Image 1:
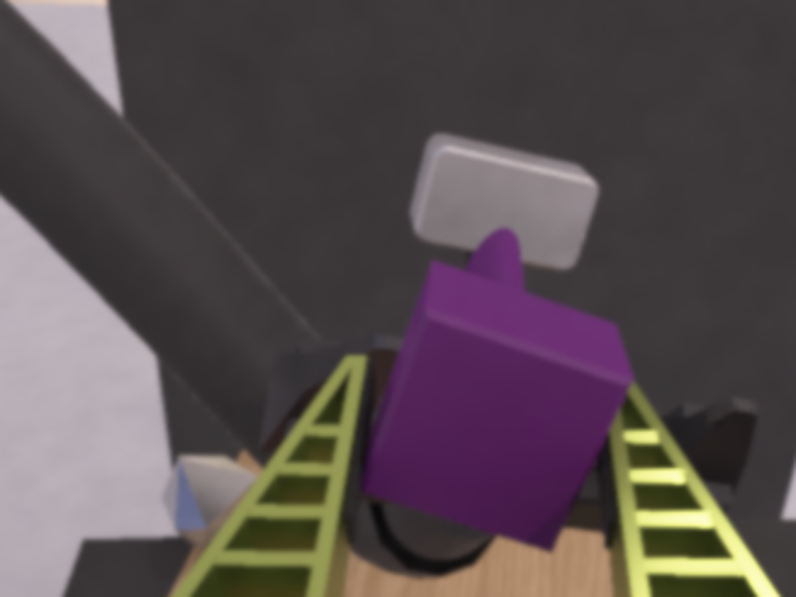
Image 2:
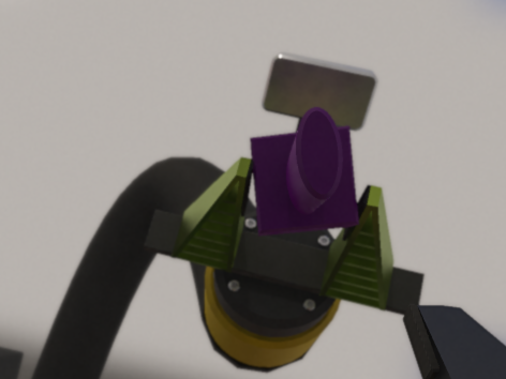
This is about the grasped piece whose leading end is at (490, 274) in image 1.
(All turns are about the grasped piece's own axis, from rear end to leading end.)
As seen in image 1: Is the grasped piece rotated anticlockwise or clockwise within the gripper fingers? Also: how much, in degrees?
clockwise, 19°

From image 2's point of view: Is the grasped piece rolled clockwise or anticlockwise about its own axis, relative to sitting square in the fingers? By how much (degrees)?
anticlockwise, 19°

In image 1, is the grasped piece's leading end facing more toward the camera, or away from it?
away
